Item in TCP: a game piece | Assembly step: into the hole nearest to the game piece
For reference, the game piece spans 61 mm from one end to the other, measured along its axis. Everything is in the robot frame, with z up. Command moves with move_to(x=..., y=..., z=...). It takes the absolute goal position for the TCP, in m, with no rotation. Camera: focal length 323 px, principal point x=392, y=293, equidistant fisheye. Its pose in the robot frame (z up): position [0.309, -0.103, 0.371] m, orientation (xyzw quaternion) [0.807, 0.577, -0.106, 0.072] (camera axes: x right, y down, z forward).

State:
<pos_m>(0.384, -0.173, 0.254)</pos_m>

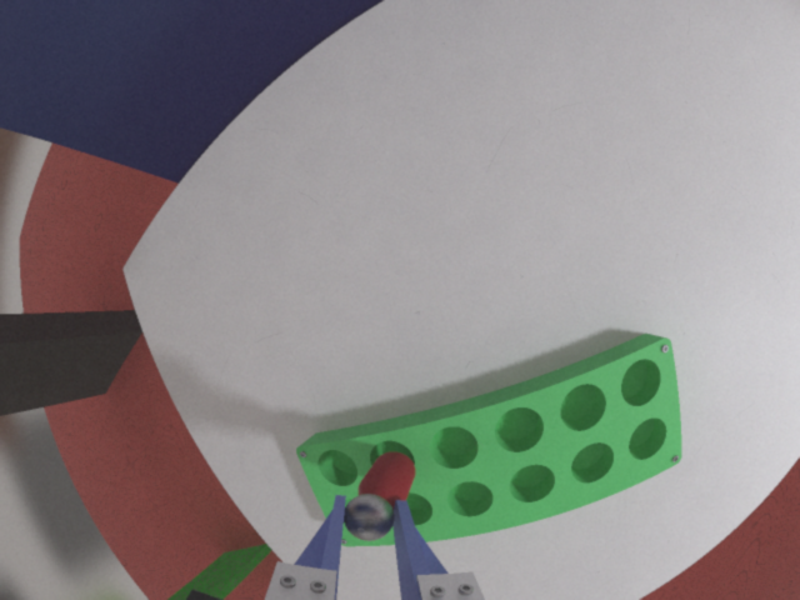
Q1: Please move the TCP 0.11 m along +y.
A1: move_to(x=0.384, y=-0.063, z=0.254)
